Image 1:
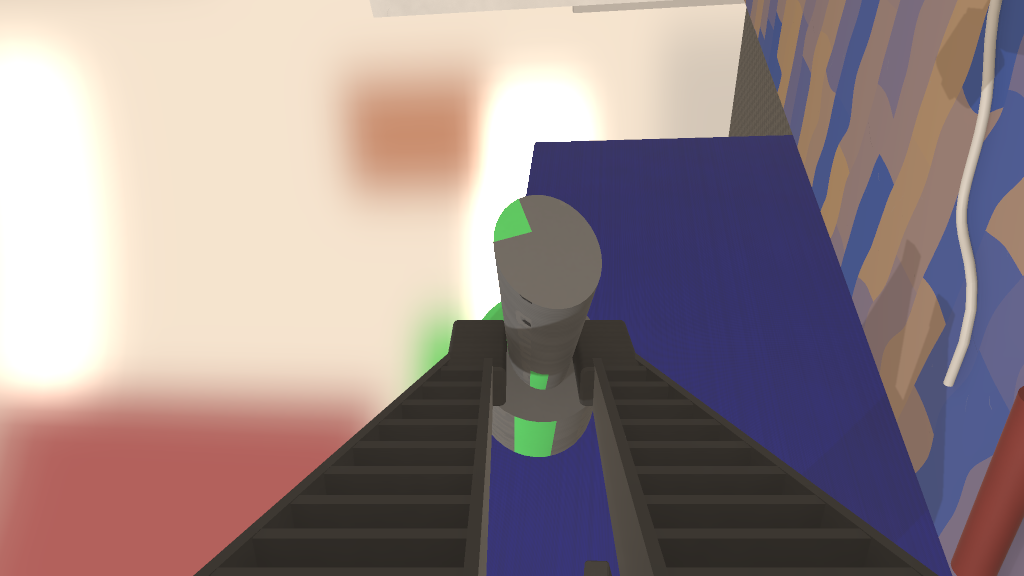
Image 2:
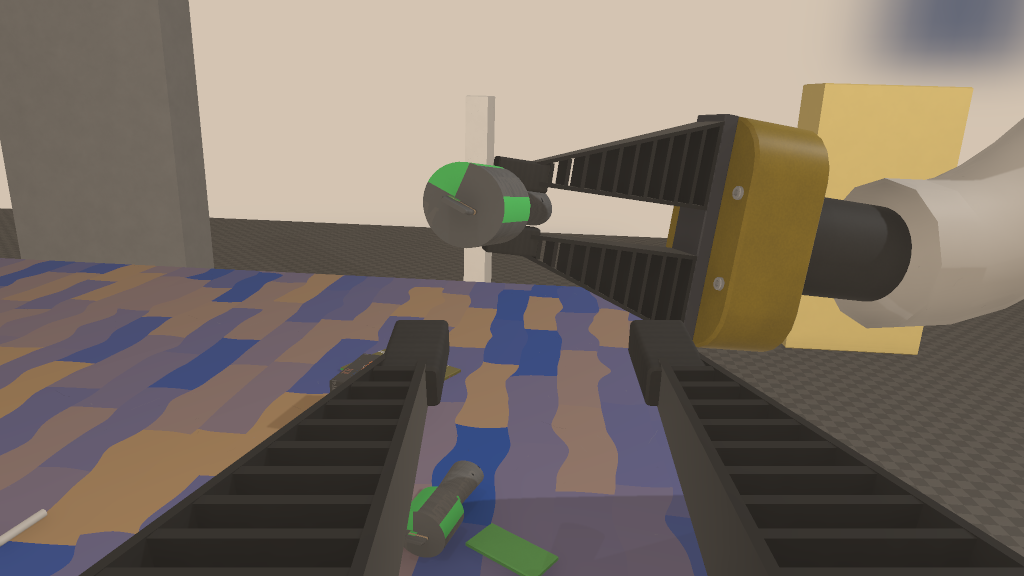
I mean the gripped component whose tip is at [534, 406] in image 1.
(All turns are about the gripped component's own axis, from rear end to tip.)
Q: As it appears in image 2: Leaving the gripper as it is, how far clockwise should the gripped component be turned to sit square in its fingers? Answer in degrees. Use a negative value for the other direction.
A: -18
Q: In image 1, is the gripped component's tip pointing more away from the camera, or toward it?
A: Away
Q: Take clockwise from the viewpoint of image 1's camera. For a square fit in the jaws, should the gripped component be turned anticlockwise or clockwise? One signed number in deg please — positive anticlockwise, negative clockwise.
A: -18
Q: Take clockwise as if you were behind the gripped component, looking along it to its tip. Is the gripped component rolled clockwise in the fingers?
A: No
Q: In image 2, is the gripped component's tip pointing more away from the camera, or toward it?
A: Toward
